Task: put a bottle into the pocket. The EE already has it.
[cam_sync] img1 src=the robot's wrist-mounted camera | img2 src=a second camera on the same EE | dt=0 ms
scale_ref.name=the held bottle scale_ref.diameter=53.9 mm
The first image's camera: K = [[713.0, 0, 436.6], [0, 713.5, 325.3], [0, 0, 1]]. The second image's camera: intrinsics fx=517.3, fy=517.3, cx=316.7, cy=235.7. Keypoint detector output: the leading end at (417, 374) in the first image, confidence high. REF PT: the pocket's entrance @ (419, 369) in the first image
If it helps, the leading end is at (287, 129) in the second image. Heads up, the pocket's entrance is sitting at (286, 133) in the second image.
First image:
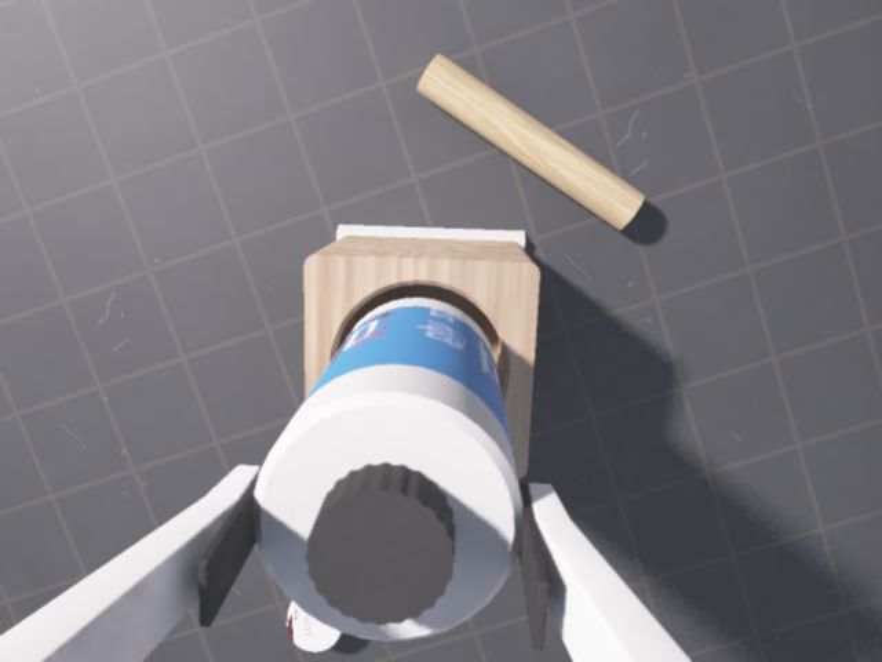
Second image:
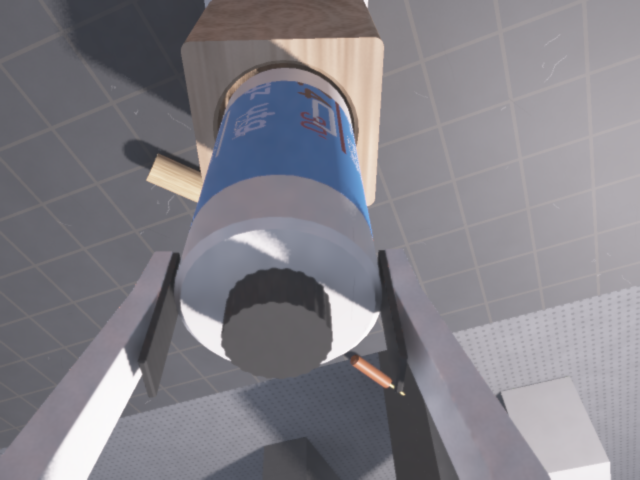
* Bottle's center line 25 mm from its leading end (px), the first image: (413, 397)
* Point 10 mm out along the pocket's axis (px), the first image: (417, 377)
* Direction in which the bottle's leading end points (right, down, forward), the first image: [0.03, -0.21, 0.98]
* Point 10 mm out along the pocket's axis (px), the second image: (285, 143)
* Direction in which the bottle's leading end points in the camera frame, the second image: [-0.03, -0.59, 0.80]
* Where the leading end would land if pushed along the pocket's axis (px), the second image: (287, 129)
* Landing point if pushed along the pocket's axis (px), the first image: (417, 374)
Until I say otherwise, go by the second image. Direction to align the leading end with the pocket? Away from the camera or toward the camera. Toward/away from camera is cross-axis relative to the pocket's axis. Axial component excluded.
Away
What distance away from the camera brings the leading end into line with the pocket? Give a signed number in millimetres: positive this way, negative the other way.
1.8
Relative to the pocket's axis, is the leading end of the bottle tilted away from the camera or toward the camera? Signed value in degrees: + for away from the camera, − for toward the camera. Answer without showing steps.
0
